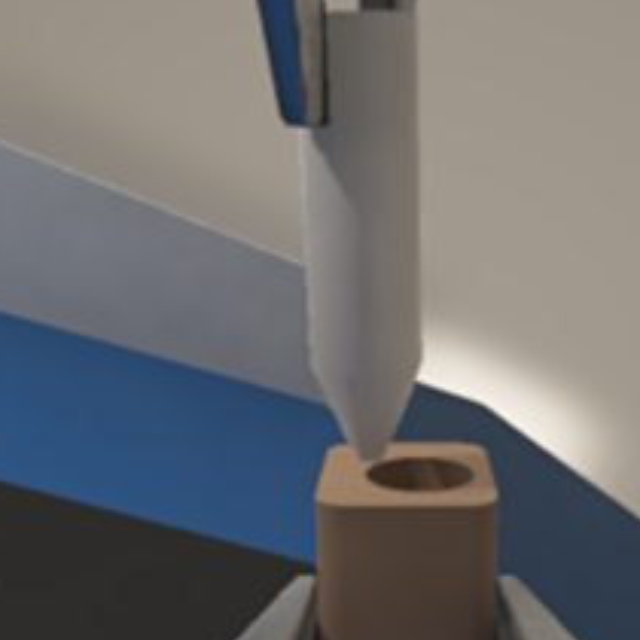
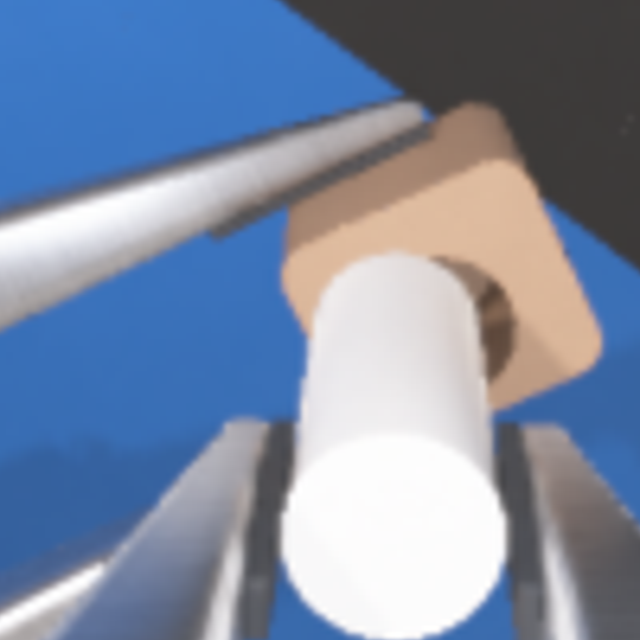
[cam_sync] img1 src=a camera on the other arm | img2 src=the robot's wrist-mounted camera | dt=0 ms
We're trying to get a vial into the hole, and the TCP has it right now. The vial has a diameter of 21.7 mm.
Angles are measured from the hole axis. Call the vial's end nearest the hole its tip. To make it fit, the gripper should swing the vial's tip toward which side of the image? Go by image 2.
Left
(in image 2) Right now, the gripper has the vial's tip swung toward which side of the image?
Right
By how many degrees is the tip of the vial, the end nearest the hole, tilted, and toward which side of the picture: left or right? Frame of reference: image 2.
2° to the right
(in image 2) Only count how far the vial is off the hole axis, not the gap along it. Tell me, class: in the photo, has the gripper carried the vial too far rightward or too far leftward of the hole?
It has carried it too far leftward.
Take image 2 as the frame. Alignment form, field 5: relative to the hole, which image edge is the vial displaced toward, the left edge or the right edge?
Left edge
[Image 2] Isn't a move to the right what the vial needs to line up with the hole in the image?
Yes
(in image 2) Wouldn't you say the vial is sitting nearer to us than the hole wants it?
Yes
